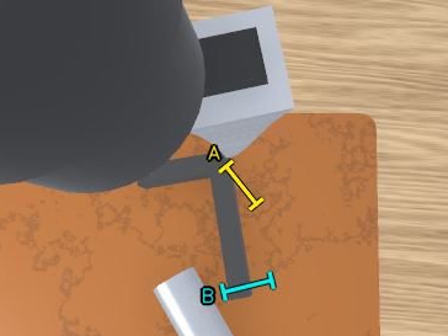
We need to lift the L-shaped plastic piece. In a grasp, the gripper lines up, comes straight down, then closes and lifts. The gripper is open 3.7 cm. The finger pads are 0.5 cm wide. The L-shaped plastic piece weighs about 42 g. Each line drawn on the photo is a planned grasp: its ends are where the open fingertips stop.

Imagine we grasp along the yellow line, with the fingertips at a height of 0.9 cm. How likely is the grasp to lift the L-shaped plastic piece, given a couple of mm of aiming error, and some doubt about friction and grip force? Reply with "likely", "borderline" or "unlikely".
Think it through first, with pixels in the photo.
Open fingertips: (226, 166) and (256, 204)
Way in: a finger hits the L-shaped plastic piece at (221, 165).
Answer: unlikely
